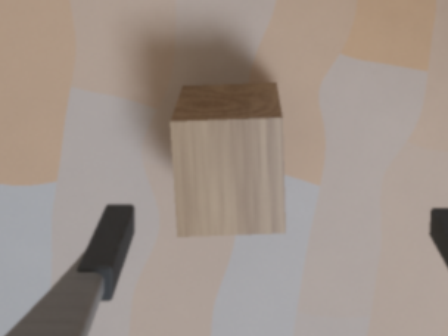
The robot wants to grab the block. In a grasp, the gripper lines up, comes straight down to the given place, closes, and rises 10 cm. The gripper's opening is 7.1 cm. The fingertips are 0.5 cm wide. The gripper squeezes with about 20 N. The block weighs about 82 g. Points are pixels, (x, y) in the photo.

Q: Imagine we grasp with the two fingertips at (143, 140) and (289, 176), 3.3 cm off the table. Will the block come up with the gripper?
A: Yes.
